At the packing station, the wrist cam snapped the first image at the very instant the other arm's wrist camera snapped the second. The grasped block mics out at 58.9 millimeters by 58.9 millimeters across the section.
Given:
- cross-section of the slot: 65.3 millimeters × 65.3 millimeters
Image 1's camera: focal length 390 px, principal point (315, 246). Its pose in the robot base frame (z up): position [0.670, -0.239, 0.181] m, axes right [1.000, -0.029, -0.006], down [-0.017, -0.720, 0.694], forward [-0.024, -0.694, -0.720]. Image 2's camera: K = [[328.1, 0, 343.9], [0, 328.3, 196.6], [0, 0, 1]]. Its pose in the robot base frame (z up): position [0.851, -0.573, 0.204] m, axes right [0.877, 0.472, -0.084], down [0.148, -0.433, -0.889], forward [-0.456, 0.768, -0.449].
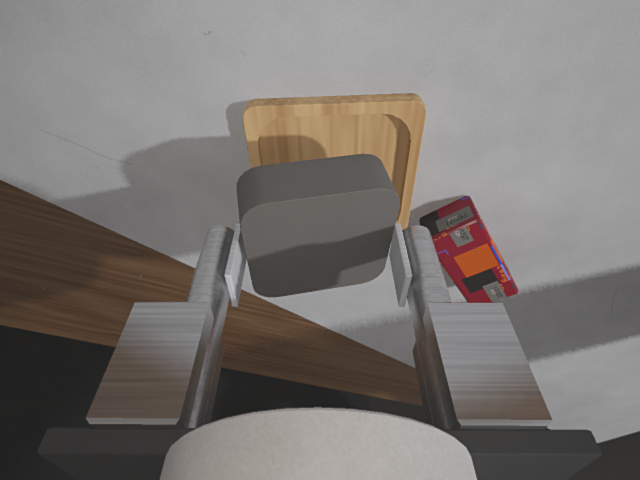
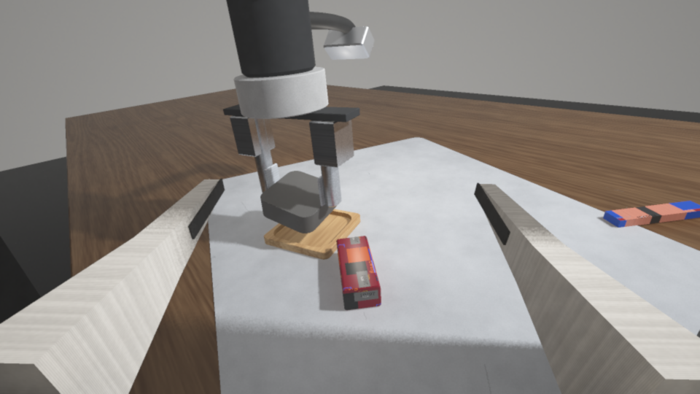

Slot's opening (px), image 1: (334, 182)
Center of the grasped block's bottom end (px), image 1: (311, 214)
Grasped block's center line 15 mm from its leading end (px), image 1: (318, 240)
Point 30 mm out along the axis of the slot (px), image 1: (336, 225)
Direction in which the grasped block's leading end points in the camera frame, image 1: [-0.19, -0.76, 0.62]
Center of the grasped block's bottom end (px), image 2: (300, 207)
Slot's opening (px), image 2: (313, 224)
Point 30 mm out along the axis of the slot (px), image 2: (309, 198)
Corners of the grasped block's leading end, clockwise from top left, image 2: (258, 214), (294, 184), (341, 201), (308, 236)
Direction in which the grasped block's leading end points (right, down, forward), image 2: [-0.03, 0.78, 0.62]
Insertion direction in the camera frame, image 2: [0.08, 0.89, 0.45]
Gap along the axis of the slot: 19.5 mm
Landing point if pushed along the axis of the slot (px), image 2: (303, 224)
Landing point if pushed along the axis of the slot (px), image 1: (312, 187)

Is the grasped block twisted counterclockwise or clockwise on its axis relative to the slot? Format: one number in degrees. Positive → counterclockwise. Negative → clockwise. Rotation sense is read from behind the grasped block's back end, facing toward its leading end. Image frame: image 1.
-2

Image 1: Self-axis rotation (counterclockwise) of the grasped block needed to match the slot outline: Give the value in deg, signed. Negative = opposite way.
2

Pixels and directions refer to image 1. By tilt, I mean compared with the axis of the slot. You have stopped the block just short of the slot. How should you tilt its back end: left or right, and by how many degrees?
Left, 11°

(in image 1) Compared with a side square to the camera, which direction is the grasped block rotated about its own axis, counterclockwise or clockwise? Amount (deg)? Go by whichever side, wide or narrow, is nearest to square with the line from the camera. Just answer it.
10 deg clockwise

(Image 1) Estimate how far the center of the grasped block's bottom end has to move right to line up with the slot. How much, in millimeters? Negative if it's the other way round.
10.1

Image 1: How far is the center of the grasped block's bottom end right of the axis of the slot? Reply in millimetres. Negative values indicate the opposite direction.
-10.1

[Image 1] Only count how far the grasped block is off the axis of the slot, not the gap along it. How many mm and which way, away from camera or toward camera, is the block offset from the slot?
2.8 mm away from the camera.

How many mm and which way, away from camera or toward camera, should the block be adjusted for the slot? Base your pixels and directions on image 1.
2.8 mm toward the camera.

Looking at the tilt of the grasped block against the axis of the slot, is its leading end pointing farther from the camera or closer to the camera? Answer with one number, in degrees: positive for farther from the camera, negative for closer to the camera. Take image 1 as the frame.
-7

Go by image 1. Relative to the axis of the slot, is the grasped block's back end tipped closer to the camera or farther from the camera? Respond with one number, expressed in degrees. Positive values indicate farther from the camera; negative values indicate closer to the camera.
7
